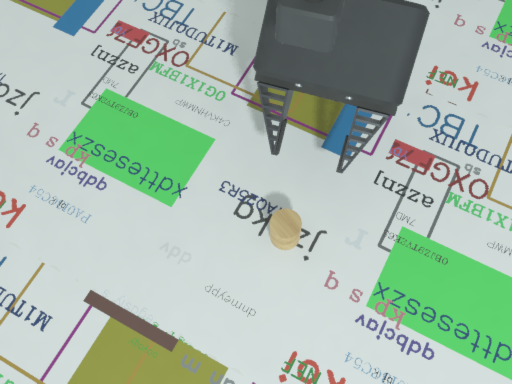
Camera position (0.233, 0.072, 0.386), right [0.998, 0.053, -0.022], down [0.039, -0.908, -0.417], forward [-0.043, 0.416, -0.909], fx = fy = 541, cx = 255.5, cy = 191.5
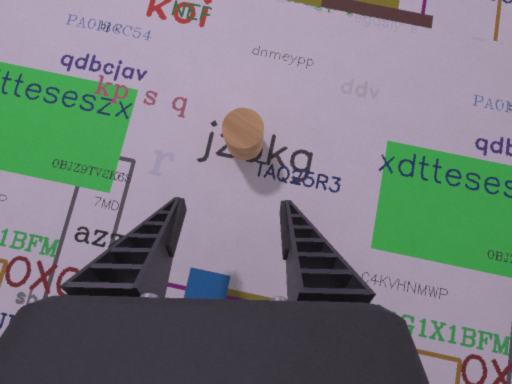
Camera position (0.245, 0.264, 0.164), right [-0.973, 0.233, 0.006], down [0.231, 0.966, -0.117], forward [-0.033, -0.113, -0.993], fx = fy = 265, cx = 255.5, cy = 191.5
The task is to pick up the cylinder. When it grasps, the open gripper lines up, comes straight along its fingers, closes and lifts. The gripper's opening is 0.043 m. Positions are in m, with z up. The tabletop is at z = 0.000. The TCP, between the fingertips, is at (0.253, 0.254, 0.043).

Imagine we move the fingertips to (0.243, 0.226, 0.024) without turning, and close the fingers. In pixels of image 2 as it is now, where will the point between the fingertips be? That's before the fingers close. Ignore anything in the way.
(242, 152)

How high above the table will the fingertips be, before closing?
0.024 m

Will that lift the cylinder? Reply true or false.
false

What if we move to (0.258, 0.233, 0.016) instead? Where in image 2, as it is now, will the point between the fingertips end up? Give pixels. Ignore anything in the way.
(219, 174)

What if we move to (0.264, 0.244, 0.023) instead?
(211, 194)
